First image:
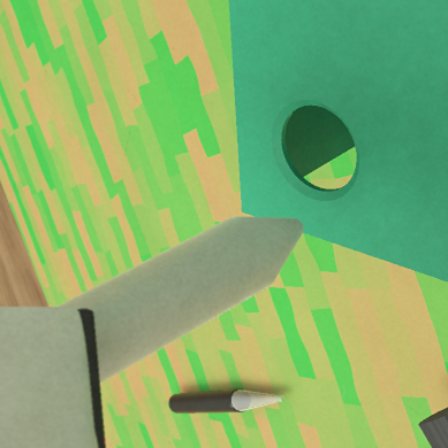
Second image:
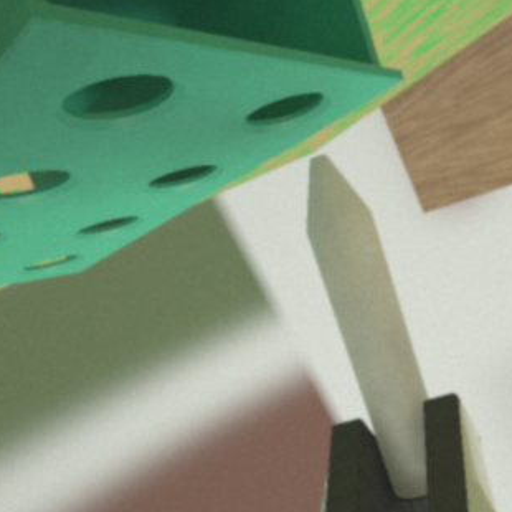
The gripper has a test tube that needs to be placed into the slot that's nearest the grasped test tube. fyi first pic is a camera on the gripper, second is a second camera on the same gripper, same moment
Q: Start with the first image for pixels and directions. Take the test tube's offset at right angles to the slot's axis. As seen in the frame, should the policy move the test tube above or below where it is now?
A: Above
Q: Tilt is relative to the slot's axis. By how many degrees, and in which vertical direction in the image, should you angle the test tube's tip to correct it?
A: 3° up
